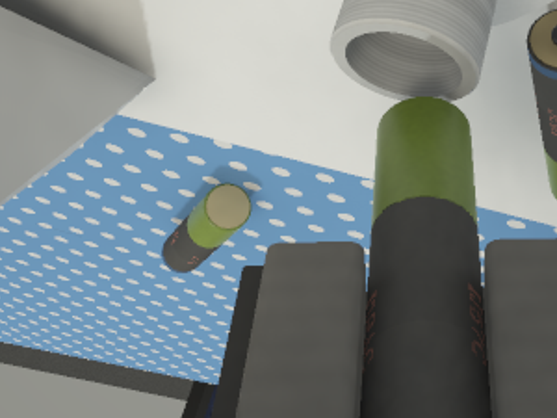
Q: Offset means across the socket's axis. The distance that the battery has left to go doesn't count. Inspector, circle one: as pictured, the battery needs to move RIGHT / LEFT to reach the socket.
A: Left
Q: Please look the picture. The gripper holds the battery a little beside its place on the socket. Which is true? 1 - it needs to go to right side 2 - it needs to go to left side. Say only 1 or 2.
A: 2
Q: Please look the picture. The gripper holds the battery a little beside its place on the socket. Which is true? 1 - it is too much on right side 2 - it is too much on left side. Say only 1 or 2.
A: 1
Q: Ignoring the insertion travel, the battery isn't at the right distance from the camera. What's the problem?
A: It's too far from the camera.
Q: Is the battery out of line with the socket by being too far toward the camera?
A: No
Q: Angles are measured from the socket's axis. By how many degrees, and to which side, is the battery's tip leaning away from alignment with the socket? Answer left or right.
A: 9 degrees, left
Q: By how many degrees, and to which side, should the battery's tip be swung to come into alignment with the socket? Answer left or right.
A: 9 degrees, right
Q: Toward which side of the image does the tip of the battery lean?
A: Left
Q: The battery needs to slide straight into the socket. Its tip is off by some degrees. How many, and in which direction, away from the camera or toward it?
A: 27 degrees, away from the camera.
